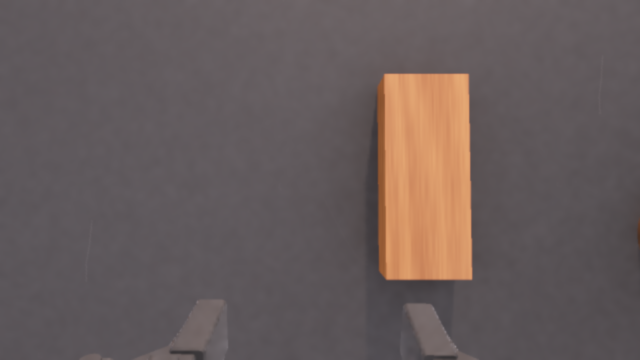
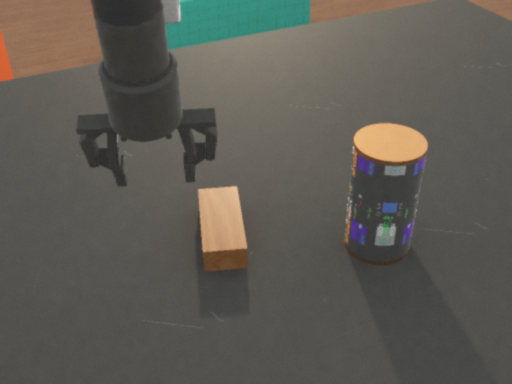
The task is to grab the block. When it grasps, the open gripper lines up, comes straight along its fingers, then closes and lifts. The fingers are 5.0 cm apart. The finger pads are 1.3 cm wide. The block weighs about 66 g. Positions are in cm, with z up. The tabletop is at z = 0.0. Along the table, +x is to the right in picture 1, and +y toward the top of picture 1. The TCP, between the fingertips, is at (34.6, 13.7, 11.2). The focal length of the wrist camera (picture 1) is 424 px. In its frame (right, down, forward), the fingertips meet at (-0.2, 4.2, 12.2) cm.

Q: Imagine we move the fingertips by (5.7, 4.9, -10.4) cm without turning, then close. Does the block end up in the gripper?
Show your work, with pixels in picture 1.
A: Open fingertips: (375, 174) and (467, 176)
Their height above the table: 0.8 cm
Way in: clear.
The fingers overlap it by 1.9 cm from their tips.
Width at the pads: 4.2 cm
Once gripped, the pads press on it head-on.
Weight: about 66 g
Center of mass: (421, 176)
The pads can hold that.
Answer: Yes.

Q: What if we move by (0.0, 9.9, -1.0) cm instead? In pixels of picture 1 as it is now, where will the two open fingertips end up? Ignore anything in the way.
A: (236, 2) and (392, 5)

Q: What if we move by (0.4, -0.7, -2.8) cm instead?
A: (255, 319) and (396, 322)

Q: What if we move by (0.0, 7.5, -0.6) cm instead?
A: (233, 71) and (395, 75)
